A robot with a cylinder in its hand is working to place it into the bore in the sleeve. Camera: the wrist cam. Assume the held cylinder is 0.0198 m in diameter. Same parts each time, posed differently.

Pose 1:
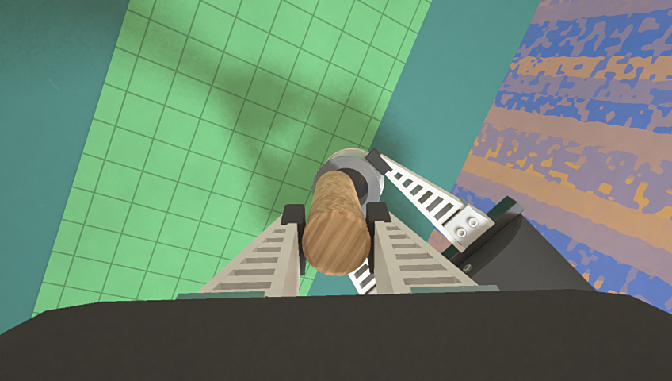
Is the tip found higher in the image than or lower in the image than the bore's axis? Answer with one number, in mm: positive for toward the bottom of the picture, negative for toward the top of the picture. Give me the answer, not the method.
-1.0
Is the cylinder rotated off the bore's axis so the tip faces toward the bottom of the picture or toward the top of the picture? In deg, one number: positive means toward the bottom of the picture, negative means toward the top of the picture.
0
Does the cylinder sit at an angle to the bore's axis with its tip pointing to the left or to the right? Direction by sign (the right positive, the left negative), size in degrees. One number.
-7

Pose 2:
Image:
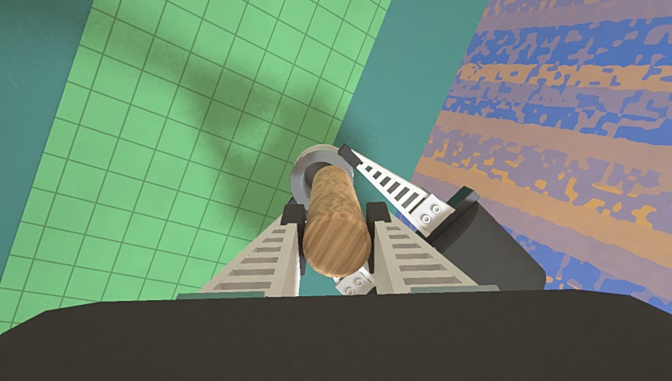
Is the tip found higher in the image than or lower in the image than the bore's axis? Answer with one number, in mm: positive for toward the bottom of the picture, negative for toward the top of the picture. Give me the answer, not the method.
-2.0
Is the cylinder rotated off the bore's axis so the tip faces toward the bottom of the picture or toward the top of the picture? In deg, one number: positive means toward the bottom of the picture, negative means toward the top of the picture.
-2
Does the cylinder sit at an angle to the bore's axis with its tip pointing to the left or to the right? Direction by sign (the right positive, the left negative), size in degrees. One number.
-1

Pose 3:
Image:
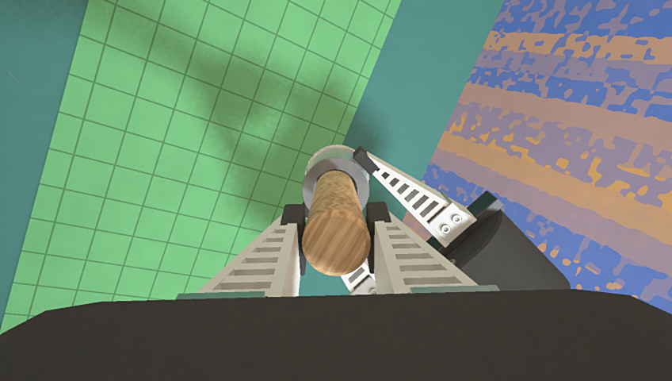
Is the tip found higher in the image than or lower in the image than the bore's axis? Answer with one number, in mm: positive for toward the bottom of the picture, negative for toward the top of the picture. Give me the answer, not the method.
-2.6
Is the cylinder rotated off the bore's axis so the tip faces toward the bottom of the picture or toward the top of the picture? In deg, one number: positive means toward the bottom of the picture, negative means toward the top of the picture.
5
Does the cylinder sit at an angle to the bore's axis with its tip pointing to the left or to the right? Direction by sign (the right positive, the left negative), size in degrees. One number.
-2

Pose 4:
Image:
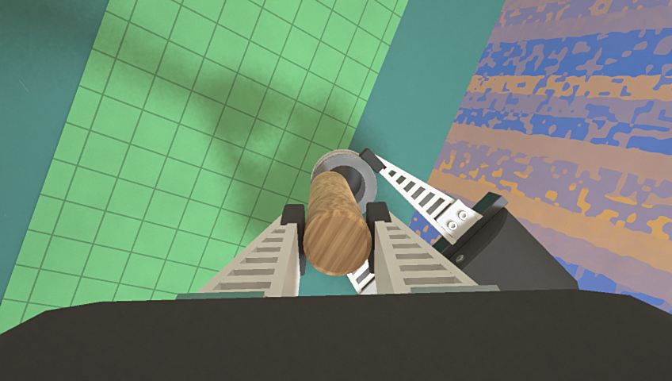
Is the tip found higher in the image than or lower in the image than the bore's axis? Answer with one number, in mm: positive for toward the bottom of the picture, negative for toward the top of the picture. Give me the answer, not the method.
0.1
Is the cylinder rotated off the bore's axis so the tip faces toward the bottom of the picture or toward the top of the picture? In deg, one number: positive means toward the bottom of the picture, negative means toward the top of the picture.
-2
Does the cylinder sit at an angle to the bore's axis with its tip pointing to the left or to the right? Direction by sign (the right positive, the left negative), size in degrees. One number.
-2

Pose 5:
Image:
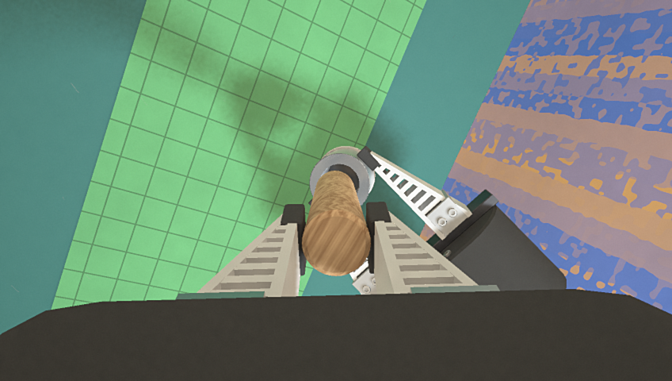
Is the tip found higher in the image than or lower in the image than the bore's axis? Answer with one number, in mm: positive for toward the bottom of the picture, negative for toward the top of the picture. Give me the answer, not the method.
-2.2
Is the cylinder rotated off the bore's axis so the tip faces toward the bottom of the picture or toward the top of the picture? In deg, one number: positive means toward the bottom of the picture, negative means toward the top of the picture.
1
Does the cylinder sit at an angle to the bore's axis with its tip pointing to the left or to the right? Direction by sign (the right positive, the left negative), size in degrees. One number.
-8

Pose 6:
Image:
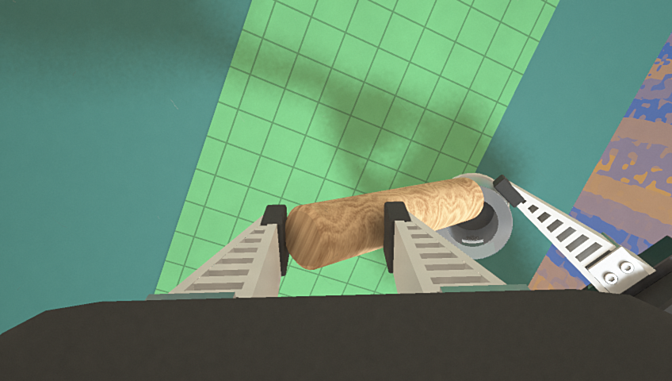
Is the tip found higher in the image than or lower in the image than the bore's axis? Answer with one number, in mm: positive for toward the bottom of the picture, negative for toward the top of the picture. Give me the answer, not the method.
-12.4
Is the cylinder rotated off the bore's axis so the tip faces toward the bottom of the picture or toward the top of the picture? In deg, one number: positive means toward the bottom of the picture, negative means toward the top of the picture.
0
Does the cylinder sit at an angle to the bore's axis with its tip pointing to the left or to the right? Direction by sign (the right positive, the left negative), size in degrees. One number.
28

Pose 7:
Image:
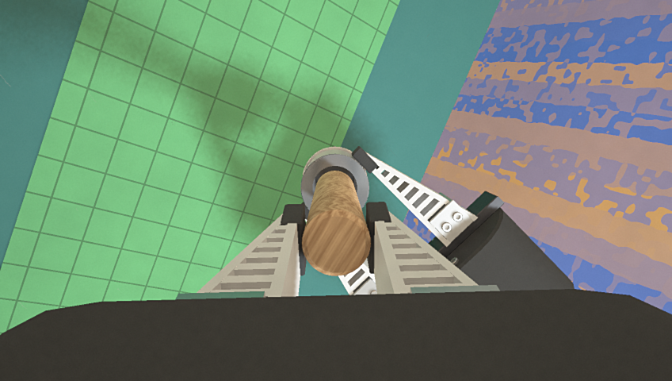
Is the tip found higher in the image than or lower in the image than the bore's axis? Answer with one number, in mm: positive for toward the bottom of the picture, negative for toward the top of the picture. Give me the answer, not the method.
0.0
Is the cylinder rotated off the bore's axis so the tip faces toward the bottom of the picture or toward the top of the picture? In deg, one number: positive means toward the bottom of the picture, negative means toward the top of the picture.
0
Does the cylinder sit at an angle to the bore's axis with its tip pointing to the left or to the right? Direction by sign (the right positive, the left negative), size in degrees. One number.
0

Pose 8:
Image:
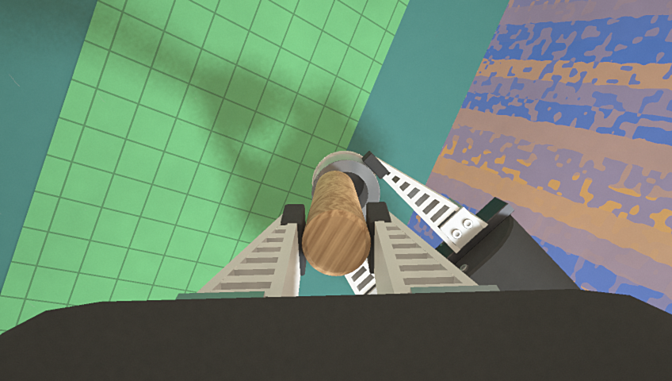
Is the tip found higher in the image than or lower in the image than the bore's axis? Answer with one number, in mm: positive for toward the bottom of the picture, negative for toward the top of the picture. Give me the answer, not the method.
-3.1
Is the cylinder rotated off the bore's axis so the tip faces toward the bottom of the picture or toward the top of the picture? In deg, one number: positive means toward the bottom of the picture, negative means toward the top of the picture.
1
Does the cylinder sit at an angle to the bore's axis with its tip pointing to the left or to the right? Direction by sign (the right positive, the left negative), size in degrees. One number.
0
